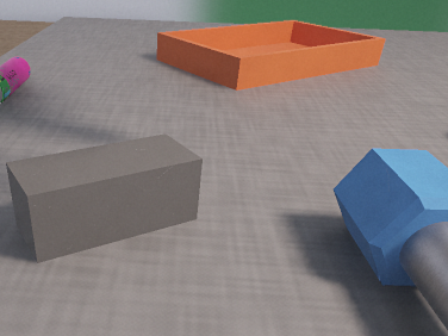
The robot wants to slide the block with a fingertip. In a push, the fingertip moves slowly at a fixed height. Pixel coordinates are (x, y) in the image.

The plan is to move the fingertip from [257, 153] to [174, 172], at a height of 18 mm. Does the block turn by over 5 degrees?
No.

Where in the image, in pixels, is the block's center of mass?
[107, 192]
